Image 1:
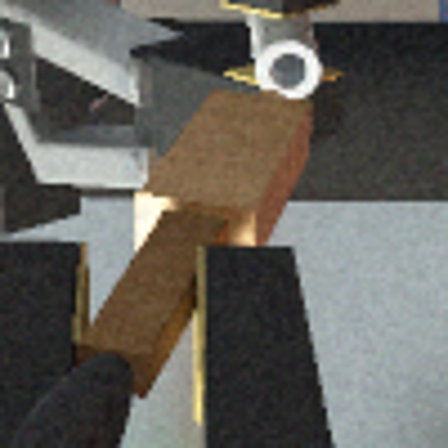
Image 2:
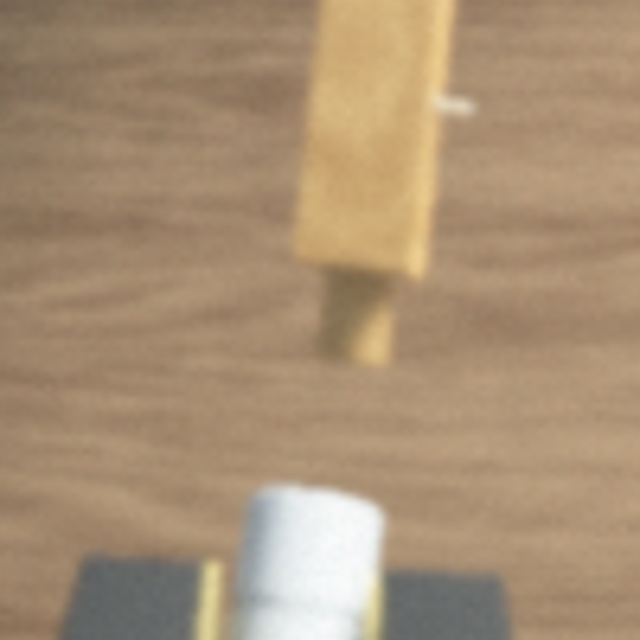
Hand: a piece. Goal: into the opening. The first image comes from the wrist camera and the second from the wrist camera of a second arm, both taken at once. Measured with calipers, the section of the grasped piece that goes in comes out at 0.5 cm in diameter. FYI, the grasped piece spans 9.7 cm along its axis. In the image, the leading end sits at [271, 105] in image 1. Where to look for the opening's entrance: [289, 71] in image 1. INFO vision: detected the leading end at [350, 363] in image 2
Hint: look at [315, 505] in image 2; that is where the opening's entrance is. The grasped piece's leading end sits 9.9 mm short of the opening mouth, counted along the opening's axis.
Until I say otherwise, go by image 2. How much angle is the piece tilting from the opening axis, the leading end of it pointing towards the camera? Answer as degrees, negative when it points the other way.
-16
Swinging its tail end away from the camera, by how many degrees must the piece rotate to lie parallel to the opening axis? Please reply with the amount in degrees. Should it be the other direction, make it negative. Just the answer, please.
+16
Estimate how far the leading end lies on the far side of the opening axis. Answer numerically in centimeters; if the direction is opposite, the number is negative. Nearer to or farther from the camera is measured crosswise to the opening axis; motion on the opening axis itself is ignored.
-0.33
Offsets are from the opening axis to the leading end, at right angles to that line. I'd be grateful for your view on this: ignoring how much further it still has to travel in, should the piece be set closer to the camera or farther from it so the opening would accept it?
farther
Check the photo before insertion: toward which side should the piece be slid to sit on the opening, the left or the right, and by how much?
The left, 0.9 mm
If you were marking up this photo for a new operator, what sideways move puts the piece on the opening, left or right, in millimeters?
Left, 0.9 mm
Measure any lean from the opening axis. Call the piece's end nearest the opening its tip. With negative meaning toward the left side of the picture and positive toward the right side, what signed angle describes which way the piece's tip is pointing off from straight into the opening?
+2°
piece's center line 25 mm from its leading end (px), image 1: [228, 177]
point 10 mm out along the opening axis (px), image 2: [335, 372]
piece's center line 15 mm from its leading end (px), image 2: [373, 154]
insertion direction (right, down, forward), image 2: [-0.14, 0.90, -0.42]
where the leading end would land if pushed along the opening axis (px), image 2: [329, 498]
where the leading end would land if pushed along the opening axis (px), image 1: [267, 78]
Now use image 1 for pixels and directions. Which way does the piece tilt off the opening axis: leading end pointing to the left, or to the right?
right
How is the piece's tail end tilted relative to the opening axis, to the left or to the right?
left
